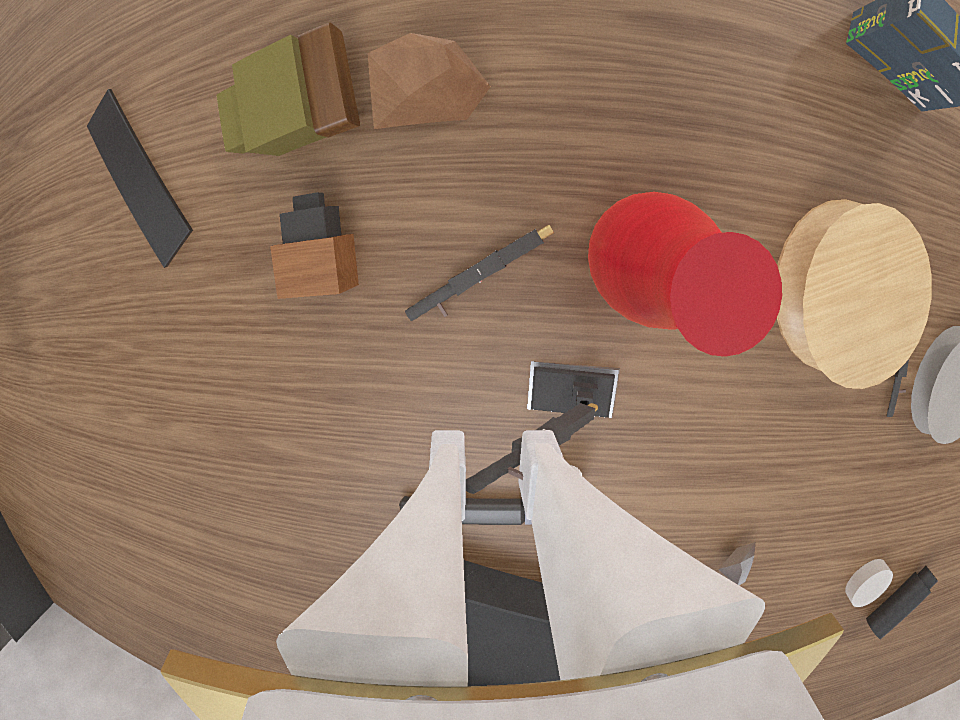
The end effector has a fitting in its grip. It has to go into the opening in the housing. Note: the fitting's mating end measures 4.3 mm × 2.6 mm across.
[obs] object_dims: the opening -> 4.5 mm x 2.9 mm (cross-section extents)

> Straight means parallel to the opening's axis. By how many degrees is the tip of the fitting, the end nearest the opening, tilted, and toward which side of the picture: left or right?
28° to the right
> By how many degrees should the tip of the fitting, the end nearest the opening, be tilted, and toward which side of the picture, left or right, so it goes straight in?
28° to the left
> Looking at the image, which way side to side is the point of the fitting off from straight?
Right
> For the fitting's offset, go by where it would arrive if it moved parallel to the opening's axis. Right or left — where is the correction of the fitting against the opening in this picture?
Left
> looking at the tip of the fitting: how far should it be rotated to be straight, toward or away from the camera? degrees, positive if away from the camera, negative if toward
-6°
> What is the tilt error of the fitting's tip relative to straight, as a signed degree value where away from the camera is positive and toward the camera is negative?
+6°
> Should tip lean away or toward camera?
toward
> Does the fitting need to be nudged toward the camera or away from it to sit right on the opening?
Away from it
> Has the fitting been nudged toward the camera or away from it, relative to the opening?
Toward it
